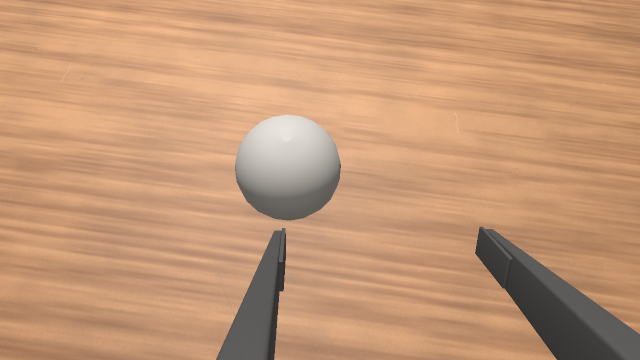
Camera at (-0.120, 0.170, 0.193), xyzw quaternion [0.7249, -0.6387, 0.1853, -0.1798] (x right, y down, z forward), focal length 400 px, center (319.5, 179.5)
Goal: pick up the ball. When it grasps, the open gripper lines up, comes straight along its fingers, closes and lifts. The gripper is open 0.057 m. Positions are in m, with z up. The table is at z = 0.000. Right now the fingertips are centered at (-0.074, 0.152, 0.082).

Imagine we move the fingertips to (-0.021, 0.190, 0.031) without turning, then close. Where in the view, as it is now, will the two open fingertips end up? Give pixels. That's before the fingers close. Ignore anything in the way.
(228, 166) and (348, 166)

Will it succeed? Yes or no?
Yes
